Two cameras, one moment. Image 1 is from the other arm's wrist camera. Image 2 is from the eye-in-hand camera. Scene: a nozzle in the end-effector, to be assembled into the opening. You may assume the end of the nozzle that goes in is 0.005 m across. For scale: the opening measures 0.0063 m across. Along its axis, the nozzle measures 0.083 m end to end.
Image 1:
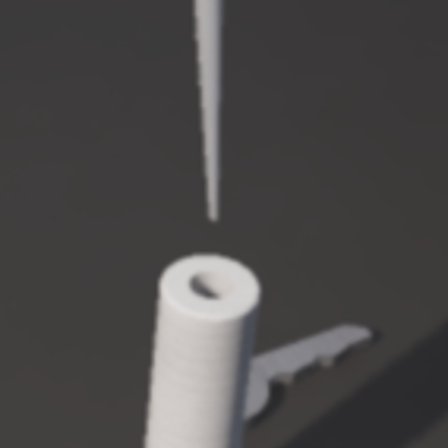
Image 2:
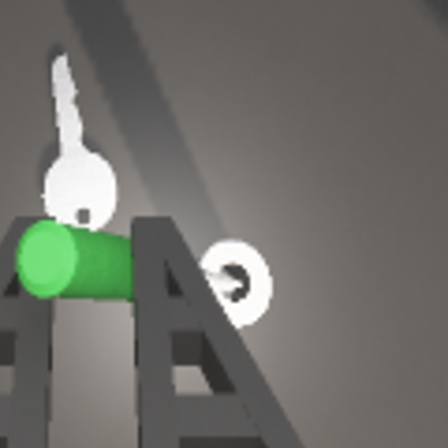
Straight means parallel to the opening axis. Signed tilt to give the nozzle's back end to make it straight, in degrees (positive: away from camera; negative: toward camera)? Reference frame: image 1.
-16°
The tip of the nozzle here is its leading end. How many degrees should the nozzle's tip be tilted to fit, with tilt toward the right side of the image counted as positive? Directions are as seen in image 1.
-7°
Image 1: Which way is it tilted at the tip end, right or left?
right
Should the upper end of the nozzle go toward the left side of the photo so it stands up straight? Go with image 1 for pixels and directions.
No
